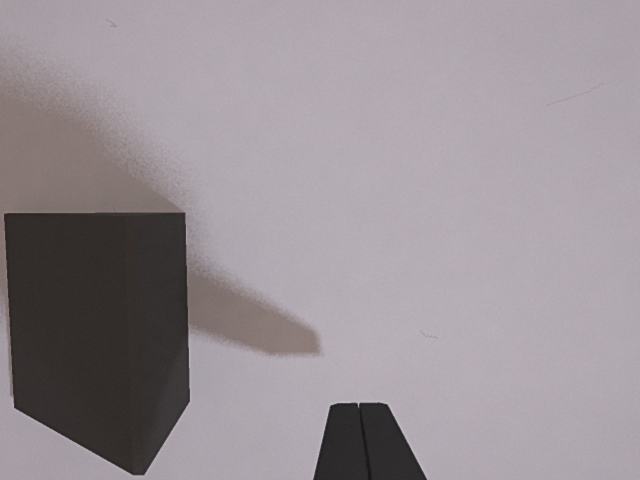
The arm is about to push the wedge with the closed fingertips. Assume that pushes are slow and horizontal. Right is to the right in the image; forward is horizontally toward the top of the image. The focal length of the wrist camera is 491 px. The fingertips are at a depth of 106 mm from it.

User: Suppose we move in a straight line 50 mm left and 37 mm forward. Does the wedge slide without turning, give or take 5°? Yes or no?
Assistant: No
